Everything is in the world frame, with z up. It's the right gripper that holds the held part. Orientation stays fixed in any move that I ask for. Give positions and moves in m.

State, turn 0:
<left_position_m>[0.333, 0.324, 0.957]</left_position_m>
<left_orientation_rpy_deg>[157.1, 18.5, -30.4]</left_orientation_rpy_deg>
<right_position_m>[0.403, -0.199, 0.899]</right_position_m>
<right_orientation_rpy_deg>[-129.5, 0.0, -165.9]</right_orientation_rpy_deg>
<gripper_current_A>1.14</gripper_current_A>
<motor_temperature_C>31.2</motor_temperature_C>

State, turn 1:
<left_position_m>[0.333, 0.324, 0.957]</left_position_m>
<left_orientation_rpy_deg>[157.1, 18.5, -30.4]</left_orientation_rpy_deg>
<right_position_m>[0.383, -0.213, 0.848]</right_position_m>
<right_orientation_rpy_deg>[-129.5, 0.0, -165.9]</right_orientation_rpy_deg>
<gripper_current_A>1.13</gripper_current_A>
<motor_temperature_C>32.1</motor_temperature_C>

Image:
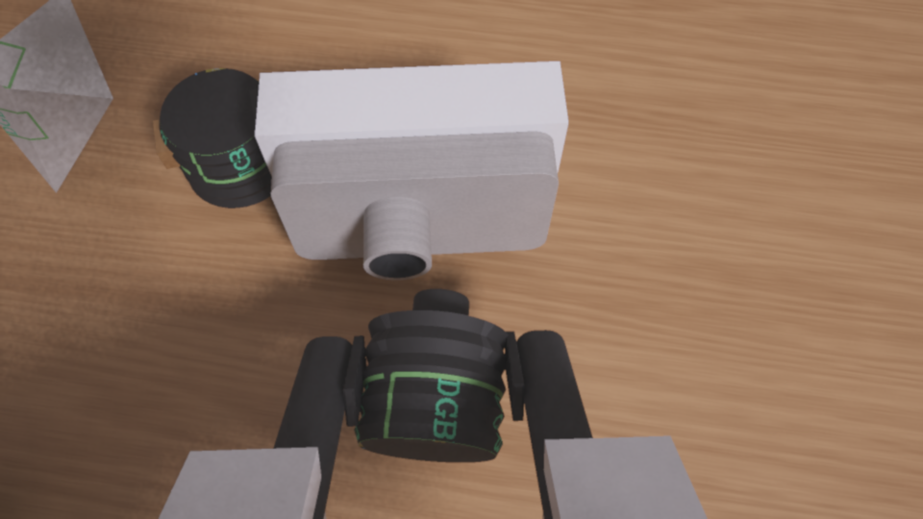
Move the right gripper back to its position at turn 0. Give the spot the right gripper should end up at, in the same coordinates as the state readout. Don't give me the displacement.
[0.403, -0.199, 0.899]
